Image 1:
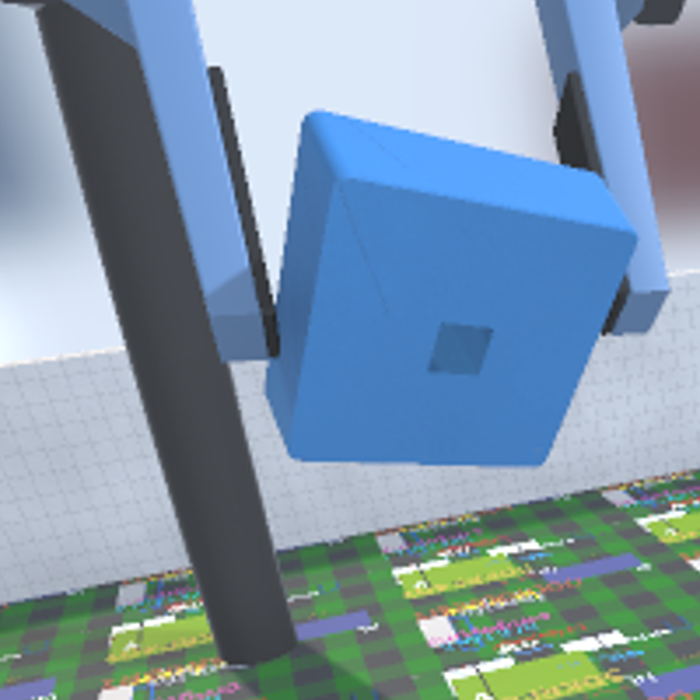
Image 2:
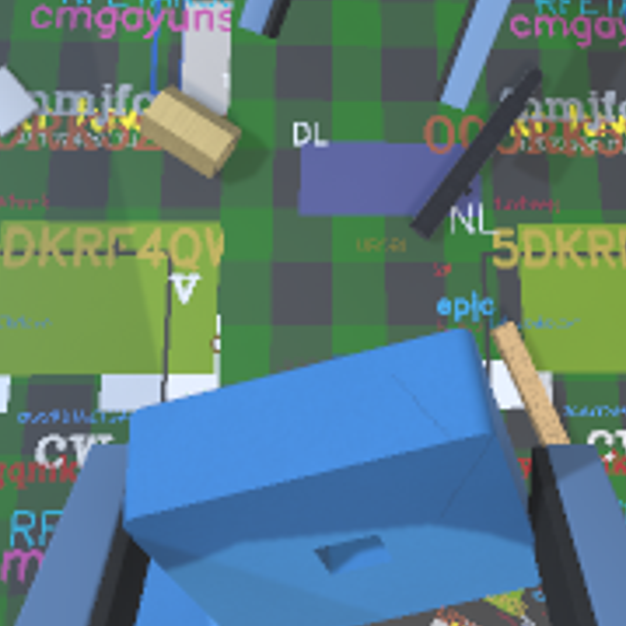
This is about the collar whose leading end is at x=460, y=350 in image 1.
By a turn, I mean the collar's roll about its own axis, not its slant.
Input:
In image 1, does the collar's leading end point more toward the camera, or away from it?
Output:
toward
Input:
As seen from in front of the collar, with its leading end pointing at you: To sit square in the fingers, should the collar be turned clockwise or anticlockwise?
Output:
anticlockwise
